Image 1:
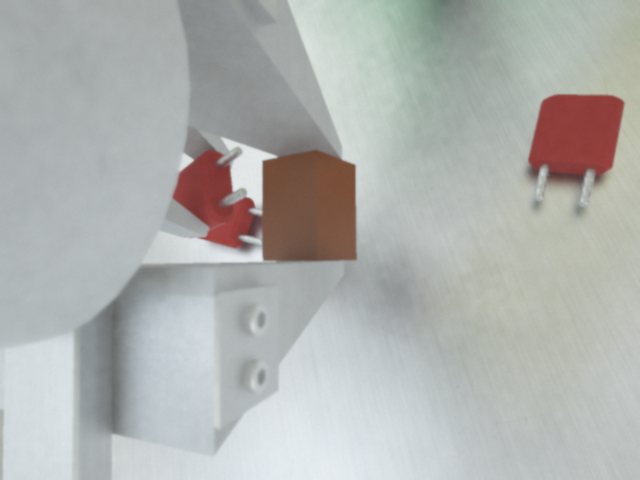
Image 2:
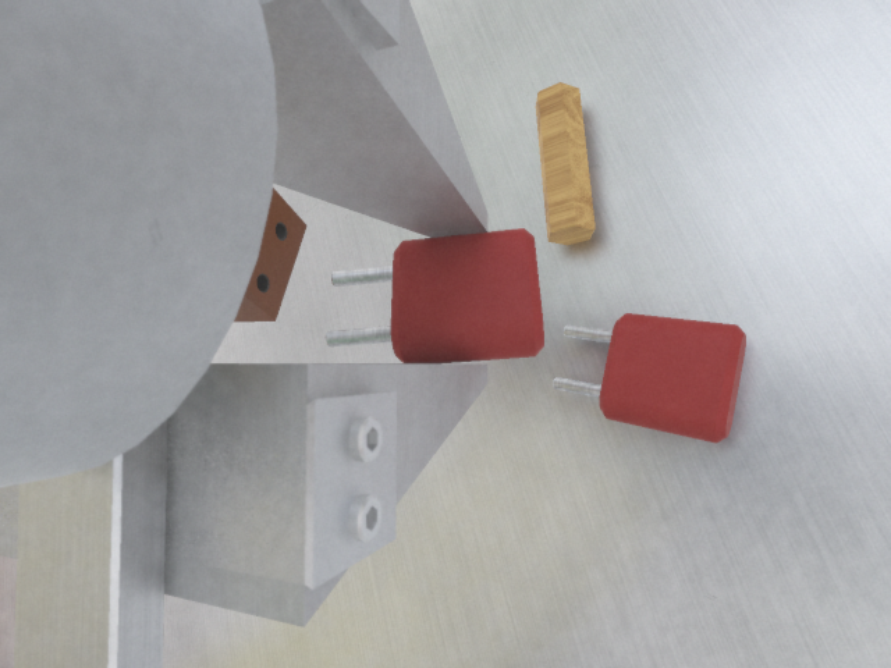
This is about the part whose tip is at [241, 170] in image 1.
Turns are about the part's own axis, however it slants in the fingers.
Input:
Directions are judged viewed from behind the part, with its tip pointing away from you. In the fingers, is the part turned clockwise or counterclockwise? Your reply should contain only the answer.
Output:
Clockwise
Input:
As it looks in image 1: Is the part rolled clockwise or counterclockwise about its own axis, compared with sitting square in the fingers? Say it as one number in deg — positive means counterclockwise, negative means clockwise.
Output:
25
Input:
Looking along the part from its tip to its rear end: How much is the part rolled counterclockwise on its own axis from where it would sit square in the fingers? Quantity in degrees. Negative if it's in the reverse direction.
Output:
25
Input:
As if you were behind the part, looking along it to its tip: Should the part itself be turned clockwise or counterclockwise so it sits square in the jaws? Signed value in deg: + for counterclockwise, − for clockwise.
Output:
25
